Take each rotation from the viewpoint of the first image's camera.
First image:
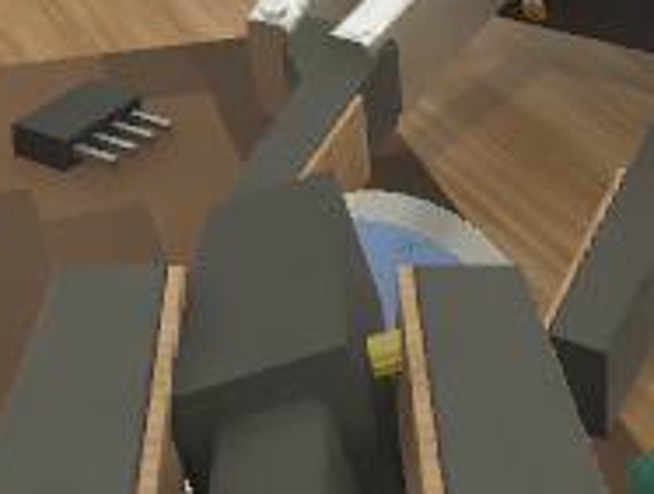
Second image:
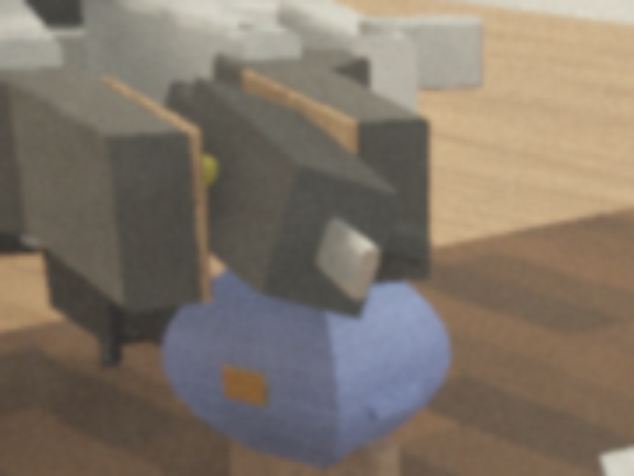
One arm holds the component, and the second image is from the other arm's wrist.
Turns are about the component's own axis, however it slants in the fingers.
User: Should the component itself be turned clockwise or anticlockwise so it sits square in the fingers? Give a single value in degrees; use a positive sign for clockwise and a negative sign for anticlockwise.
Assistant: 19
